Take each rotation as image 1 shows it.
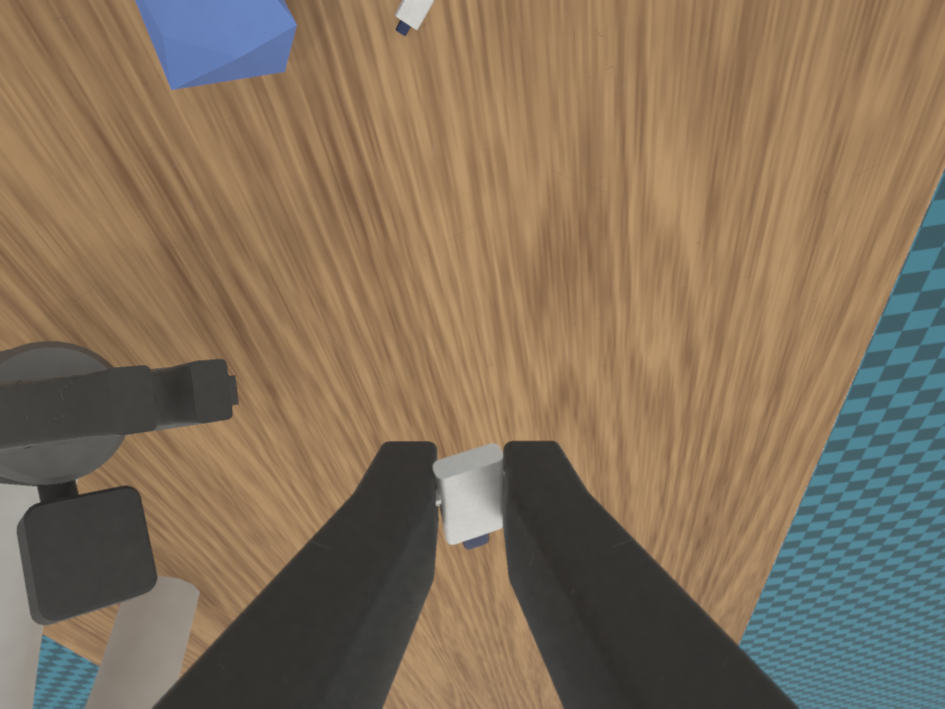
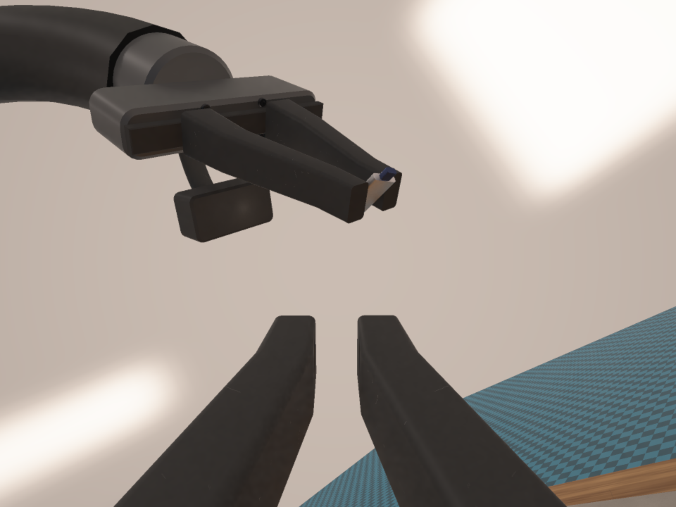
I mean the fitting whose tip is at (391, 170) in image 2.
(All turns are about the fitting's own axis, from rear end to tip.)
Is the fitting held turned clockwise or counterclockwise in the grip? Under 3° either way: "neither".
Counterclockwise
